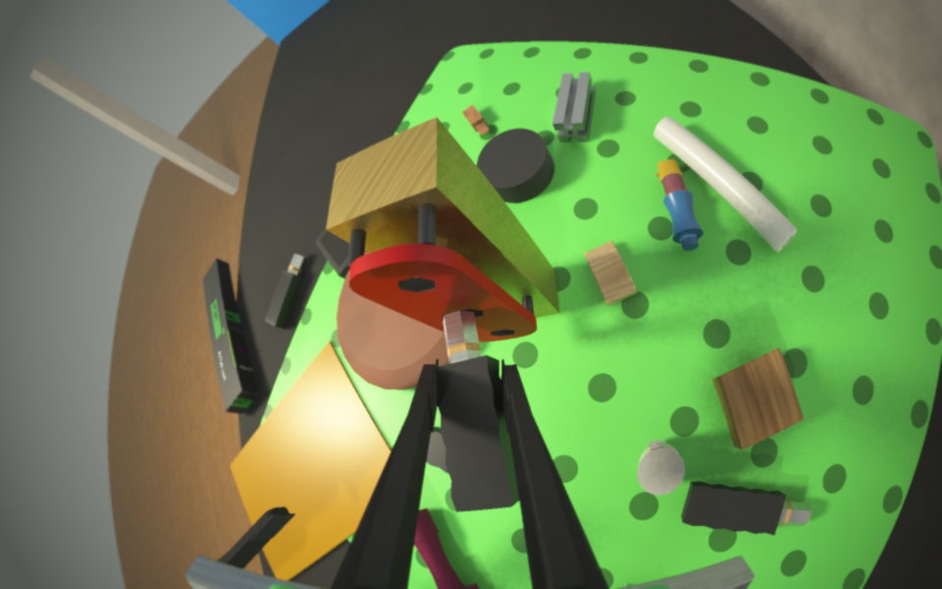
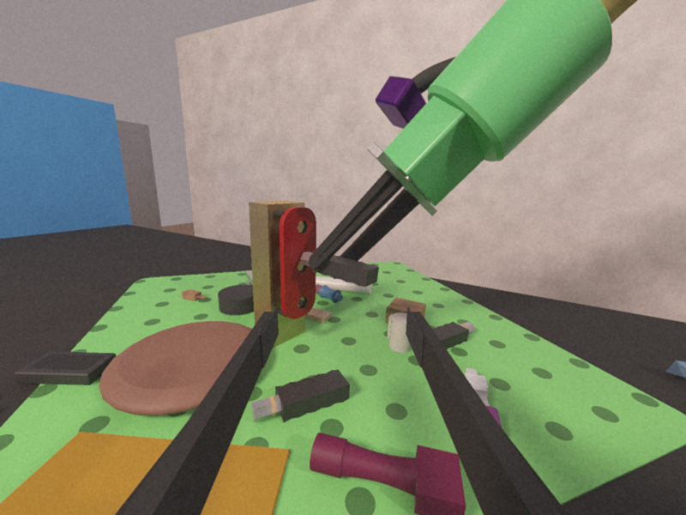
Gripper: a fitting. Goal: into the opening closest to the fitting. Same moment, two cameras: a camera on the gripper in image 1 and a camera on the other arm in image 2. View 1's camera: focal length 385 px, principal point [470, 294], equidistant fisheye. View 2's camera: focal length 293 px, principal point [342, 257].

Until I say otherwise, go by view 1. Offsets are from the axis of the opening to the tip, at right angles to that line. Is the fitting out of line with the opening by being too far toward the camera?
Yes
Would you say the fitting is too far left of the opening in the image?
Yes
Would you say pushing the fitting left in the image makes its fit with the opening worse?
Yes
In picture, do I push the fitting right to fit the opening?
Yes
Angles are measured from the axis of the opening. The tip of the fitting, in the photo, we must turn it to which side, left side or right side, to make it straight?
right
